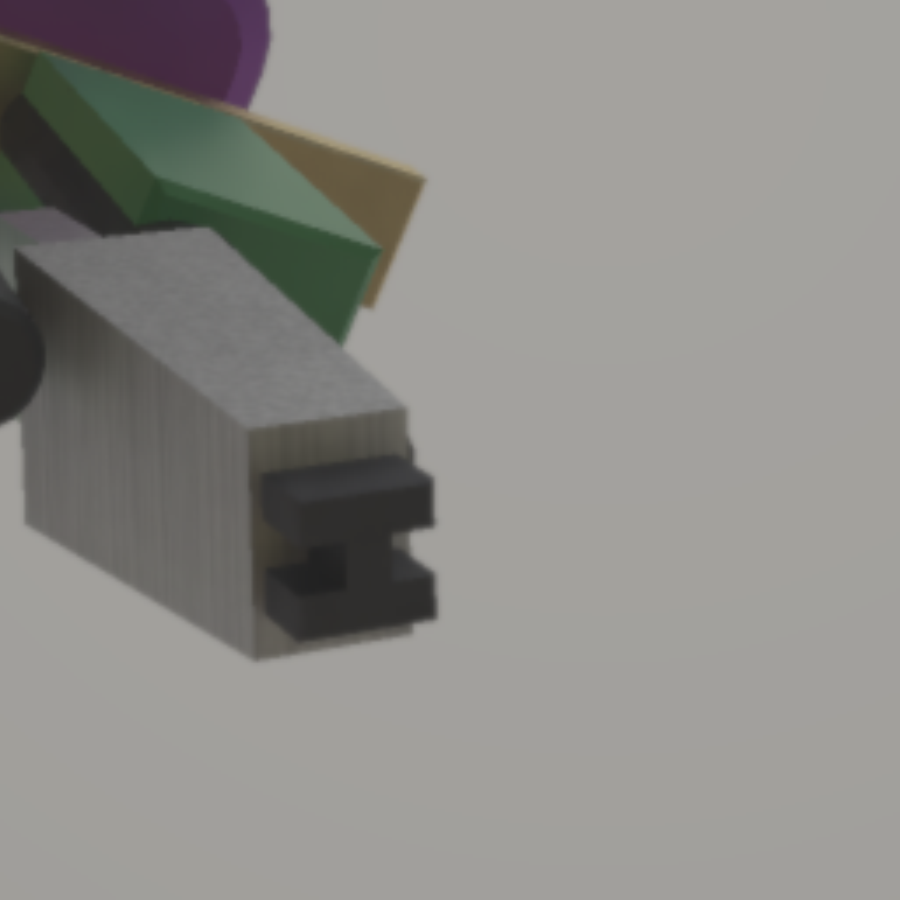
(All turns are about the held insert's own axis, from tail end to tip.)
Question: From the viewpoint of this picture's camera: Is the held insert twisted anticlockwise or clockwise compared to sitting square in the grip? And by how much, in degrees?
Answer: anticlockwise, 22 degrees
